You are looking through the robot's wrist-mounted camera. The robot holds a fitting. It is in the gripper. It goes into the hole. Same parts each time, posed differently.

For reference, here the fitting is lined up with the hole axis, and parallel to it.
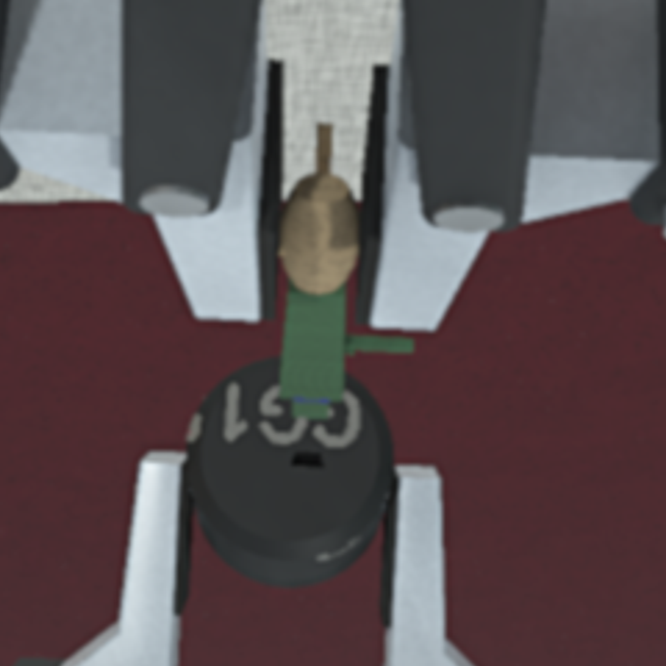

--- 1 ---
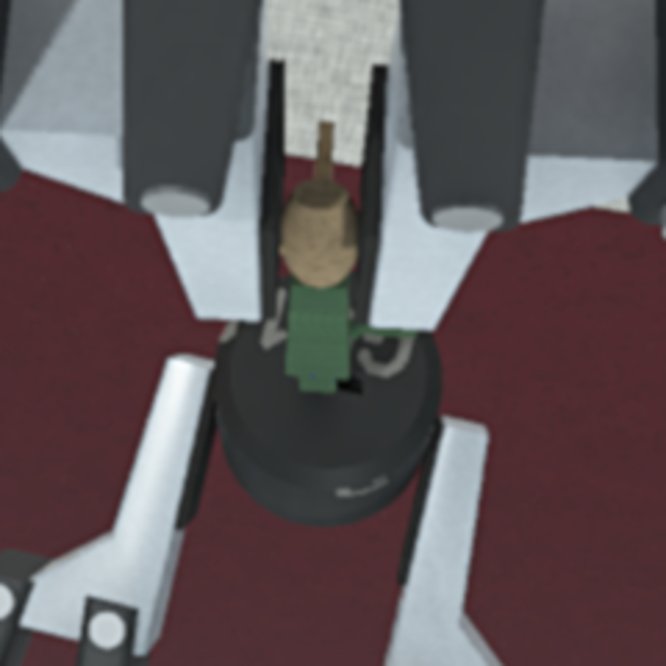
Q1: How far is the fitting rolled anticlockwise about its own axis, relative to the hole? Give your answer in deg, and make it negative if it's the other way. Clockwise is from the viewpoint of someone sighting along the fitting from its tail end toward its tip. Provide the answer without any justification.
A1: 10
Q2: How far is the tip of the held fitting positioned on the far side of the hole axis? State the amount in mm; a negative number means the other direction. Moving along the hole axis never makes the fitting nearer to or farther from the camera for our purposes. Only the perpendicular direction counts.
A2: -0.9
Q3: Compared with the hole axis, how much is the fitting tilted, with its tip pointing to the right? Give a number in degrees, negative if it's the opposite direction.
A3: 0
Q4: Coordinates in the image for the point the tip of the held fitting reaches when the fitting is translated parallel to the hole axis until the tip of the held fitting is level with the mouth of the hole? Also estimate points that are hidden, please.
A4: (317, 387)
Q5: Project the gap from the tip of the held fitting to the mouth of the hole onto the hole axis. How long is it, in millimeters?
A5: 1.5 mm

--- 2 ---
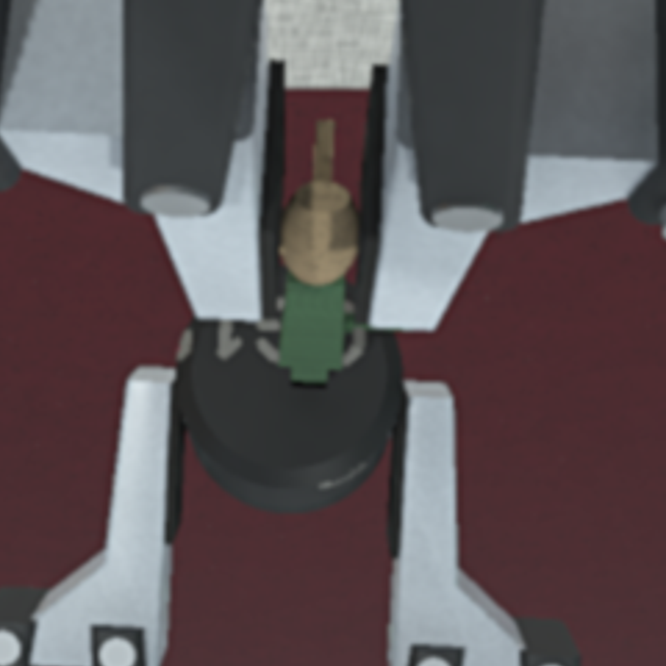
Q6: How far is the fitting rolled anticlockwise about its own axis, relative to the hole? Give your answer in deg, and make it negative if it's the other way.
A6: 0
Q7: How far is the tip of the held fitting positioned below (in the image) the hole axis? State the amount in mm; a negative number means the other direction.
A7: 0.0
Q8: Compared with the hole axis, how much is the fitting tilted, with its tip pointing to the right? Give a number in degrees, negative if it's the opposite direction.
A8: 0
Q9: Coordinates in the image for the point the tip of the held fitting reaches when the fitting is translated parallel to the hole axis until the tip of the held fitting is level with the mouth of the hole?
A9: (309, 378)
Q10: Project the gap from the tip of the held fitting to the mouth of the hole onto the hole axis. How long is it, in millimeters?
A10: Unclear from nearly end-on: about 0 to 6 mm. A look from the side would help.
